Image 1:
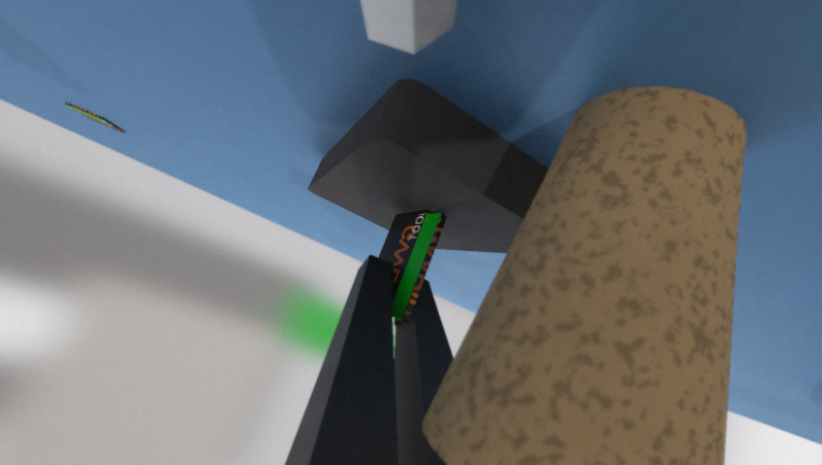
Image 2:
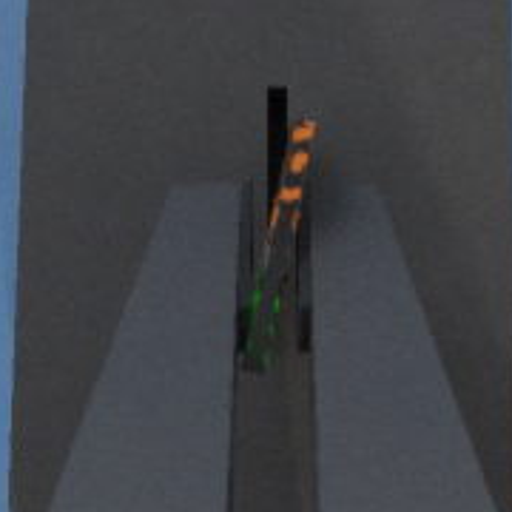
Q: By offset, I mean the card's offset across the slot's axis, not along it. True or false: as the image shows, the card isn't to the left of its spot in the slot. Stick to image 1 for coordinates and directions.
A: True
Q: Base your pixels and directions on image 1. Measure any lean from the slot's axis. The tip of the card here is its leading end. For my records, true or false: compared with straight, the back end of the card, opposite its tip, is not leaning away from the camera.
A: True
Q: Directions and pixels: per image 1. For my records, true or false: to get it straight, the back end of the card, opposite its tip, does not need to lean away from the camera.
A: False
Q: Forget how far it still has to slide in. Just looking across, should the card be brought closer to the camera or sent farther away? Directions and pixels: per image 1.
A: farther away
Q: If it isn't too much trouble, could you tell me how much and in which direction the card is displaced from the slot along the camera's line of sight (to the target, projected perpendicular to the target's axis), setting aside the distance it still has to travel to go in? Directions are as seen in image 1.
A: 4.9 mm toward the camera
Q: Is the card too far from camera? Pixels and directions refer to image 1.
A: No
